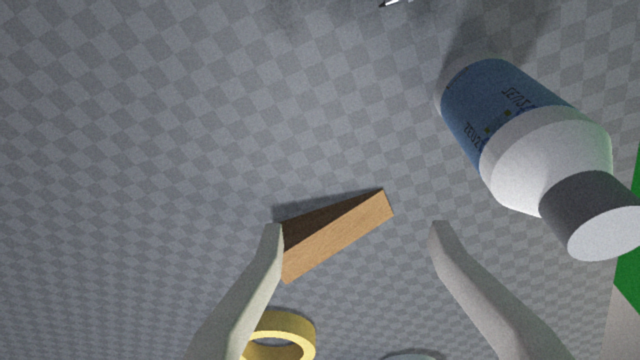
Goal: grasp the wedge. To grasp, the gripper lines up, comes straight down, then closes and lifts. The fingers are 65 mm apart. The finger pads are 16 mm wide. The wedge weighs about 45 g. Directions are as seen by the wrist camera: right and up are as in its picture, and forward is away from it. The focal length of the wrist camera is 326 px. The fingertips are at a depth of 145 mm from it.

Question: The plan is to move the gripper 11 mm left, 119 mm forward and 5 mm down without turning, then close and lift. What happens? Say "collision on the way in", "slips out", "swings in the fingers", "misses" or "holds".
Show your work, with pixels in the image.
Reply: Open fingertips: (285, 216) and (365, 215)
Their height above the table: 15 mm
Way in: clear.
The fingers overlap it by 11 mm from their tips.
They meet a corner or a slope.
That's too steep for friction to hold.
Answer: slips out

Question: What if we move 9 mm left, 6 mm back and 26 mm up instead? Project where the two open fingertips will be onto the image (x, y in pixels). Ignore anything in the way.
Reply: (259, 177) and (412, 174)

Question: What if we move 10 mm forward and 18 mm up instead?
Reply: (285, 193) and (421, 191)
